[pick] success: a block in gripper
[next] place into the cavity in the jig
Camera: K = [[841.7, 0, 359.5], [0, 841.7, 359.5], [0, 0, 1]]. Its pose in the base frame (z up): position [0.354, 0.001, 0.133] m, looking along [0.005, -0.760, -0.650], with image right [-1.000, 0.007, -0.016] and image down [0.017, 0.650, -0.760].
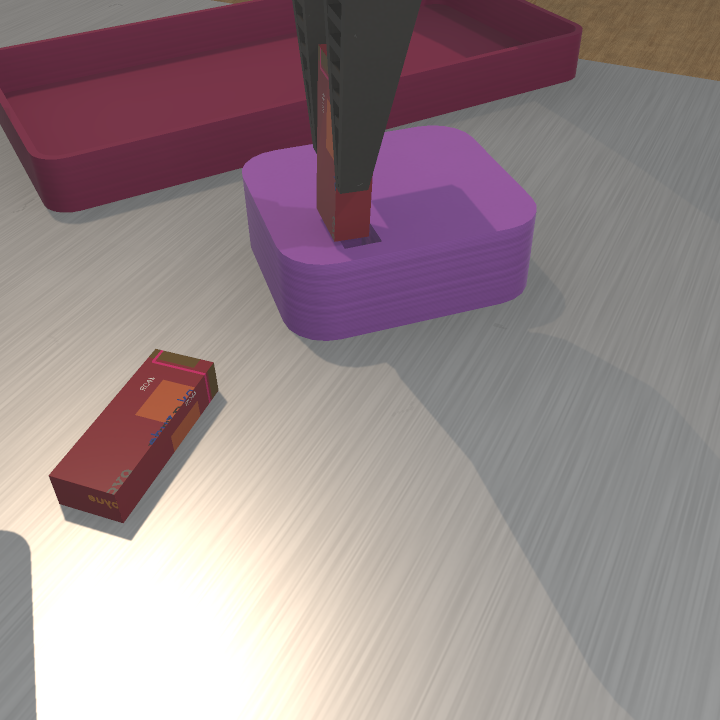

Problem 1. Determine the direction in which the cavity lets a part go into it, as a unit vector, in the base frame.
[0.00, 0.00, -1.00]
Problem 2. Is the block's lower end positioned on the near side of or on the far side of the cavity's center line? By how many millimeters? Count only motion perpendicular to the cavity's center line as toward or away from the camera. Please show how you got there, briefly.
Tip at x=342, y=222, cavity at x=353, y=228
Gap along the axis ≈ 1.9 mm
Pushed straight in, it lands at x=342, y=228
Its miss has a component of 0.1 px to the near side
Scale that way ≈ 2.16 px/mm
Offset = 0.1 / 2.16 = 0.0 mm
So: 0.0 mm
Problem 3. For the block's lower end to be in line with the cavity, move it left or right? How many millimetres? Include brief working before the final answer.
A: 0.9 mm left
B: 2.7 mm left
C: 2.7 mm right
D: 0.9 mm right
Tip at x=342, y=222, cavity at x=353, y=228
Gap along the axis ≈ 1.9 mm
Pushed straight in, it lands at x=342, y=228
Its miss has a component of 10.8 px left
Scale that way ≈ 4.07 px/mm
Offset = 10.8 / 4.07 = 2.7 mm
So: C
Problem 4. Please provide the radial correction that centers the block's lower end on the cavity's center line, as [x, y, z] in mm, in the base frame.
[-2.7, -0.1, 0.0]
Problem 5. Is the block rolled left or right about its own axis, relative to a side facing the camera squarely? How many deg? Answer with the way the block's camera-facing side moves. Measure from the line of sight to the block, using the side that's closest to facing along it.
19 deg right
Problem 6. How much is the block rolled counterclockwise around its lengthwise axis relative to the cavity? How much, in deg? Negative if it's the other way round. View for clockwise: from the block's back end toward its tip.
0
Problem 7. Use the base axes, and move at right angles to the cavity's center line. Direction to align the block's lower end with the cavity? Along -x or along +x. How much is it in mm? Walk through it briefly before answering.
Move right ≈ 2.7 mm, along [-1.00, -0.02, 0.00]
Move to the far side ≈ 0.0 mm, along [0.02, -1.00, 0.00]
x: 2.7 × -1.0 + 0.0 × 0.02 = -2.7 mm
So: 2.7 mm -x
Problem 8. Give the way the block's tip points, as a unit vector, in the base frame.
[0.06, -0.04, -1.00]
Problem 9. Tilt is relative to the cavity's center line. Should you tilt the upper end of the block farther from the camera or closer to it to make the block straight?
farther
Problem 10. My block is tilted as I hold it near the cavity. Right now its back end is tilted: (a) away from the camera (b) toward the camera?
b
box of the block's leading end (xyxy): [316, 203, 368, 241]
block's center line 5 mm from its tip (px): x=342, y=204
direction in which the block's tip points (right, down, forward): [-0.04, 0.73, 0.68]
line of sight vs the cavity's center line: 58 deg
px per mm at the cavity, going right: 4.1
